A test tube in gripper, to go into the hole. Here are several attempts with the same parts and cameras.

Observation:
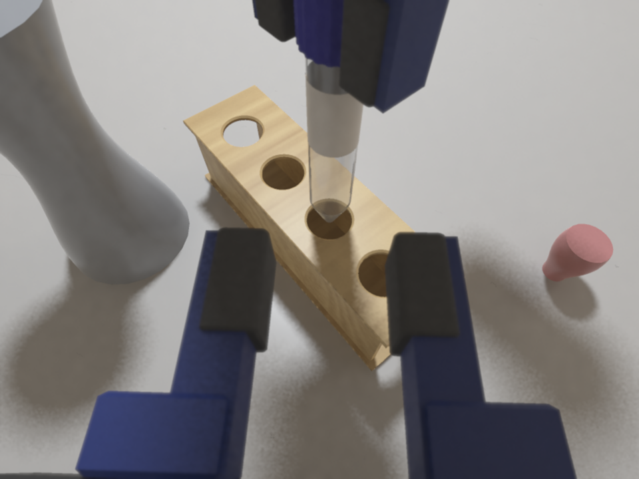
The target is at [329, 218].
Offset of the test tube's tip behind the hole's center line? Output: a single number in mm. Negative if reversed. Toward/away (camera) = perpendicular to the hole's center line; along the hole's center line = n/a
0.0
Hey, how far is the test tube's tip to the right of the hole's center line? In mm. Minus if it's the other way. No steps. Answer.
0.0
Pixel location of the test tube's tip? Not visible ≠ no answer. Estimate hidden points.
[329, 218]
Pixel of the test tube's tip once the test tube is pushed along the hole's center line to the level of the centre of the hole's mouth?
[329, 218]
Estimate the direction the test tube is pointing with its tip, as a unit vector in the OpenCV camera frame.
[-0.02, 0.49, 0.87]

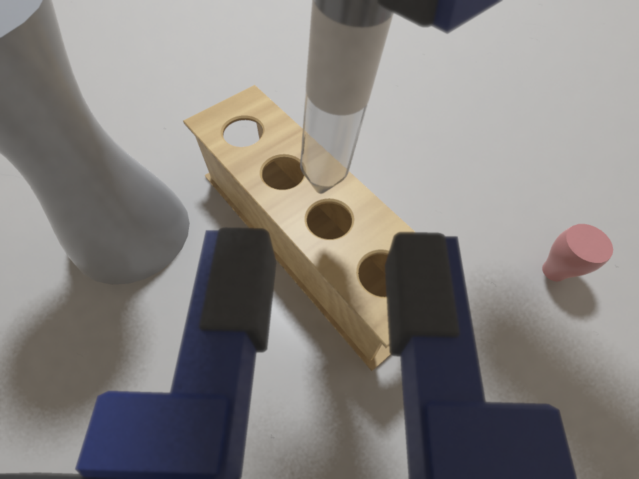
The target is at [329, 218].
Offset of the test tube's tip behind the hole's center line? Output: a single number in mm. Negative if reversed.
-3.5
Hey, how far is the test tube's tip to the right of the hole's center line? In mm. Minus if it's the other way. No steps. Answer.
-3.7
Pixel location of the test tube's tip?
[320, 188]
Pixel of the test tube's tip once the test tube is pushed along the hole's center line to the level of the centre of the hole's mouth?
[320, 225]
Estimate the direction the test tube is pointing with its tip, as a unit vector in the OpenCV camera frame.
[-0.11, 0.40, 0.91]

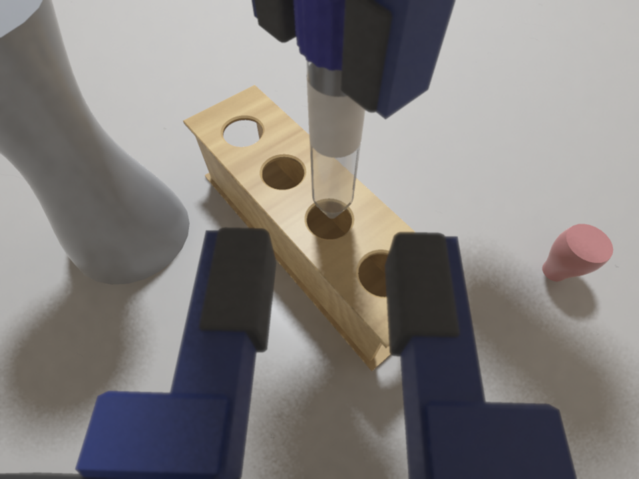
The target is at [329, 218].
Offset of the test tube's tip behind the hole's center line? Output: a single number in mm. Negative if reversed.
+1.2
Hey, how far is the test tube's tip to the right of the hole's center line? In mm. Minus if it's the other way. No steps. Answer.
+1.0
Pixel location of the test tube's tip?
[332, 214]
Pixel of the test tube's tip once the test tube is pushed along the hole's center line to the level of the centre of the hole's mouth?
[331, 216]
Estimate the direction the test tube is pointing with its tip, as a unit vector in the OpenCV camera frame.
[-0.01, 0.45, 0.89]

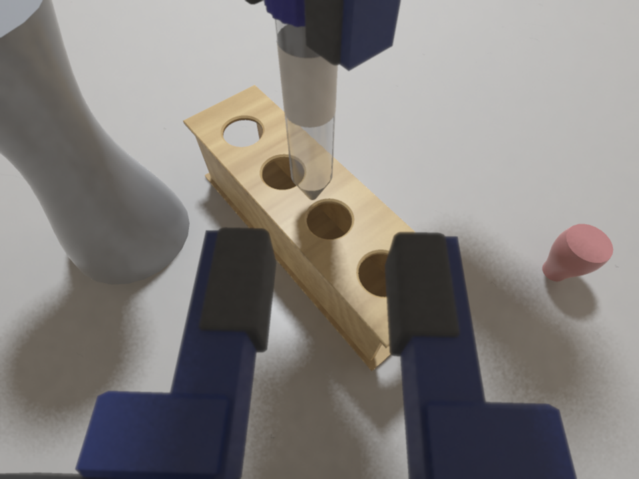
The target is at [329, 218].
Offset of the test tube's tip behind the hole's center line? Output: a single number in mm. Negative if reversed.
+7.7
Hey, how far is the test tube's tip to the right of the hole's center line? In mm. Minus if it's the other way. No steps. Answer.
-7.1
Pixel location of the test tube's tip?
[312, 196]
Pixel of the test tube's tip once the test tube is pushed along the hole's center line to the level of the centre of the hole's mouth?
[312, 203]
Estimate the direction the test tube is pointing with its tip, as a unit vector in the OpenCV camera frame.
[-0.02, 0.48, 0.88]

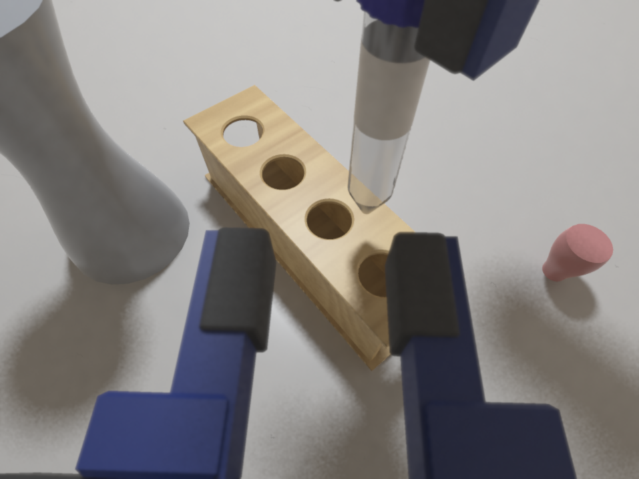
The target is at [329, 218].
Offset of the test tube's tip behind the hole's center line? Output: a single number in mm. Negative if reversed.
-3.3
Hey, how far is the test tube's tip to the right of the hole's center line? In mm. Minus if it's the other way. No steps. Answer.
+14.1
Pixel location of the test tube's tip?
[366, 209]
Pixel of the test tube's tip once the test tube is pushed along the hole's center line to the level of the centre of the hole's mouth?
[362, 229]
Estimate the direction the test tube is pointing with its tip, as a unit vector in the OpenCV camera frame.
[-0.01, 0.47, 0.88]

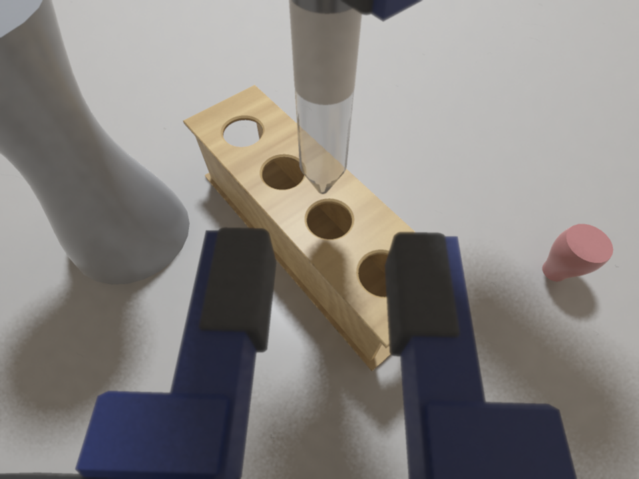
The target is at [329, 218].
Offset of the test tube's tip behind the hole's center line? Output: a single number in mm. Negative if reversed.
-0.6
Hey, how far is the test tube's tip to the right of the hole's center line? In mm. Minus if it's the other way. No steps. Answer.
-3.0
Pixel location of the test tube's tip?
[322, 189]
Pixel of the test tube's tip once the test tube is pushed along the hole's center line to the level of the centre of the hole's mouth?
[322, 219]
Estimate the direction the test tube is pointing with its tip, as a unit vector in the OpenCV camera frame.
[-0.02, 0.49, 0.87]

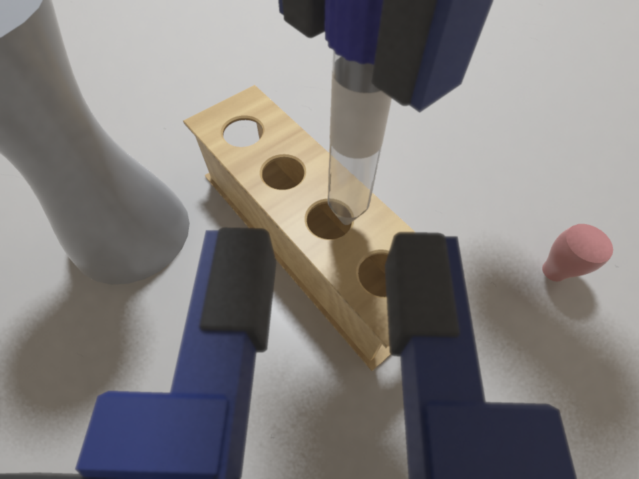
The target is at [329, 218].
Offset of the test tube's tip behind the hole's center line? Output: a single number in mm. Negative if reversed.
-2.5
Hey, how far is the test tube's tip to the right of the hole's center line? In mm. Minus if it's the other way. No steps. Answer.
+7.0
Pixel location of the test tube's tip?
[346, 220]
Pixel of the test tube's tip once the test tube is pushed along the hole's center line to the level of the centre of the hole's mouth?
[345, 225]
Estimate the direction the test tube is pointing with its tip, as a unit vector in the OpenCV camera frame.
[-0.02, 0.49, 0.87]
